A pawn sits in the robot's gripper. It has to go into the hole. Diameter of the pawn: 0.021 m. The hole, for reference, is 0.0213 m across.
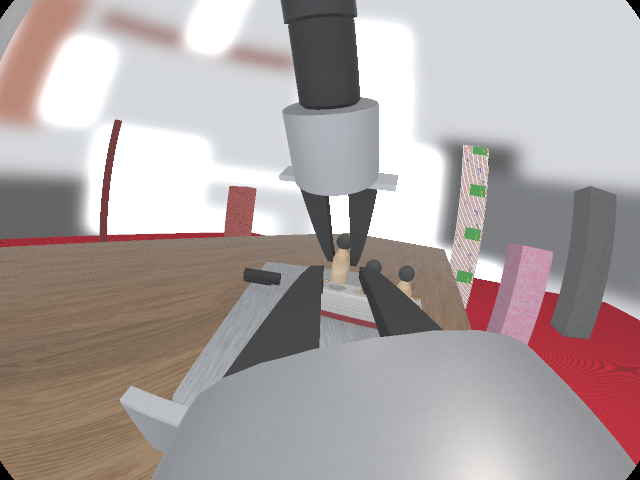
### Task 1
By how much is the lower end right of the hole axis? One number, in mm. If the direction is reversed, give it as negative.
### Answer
0.0
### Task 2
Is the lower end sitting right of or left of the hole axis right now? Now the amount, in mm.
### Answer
0.0 mm
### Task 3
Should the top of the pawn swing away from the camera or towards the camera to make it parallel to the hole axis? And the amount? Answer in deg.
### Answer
0°
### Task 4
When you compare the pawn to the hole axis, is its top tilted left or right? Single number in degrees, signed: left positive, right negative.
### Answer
0
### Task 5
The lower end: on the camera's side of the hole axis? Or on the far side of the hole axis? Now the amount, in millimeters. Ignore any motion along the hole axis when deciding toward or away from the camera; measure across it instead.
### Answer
Unclear from this view: somewhere between 14.0 mm to the camera's side and 4.0 mm to the far side. A closer look or another angle would help.
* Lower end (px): (338, 281)
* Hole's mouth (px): (337, 287)
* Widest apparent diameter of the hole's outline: 17 px
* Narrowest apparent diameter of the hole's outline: 5 px
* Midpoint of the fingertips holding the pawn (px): (342, 262)
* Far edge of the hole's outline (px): (338, 284)
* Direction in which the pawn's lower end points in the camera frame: [-0.13, 0.98, 0.11]
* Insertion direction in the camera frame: [-0.13, 0.98, 0.11]
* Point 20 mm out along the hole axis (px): (340, 271)
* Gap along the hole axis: 7.5 mm
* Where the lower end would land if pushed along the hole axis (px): (337, 287)
